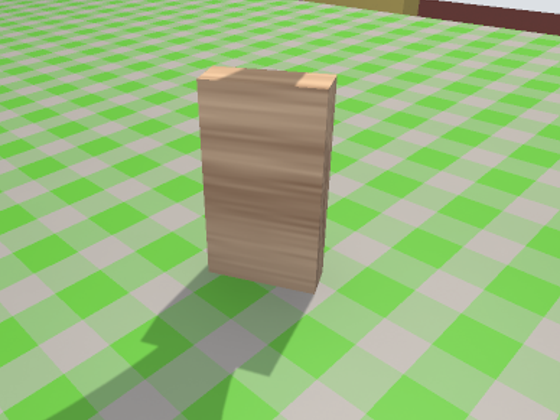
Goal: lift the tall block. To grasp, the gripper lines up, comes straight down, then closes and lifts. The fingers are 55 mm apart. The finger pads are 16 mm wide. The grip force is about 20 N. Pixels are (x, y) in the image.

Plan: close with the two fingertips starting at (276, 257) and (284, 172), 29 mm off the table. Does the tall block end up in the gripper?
Yes.
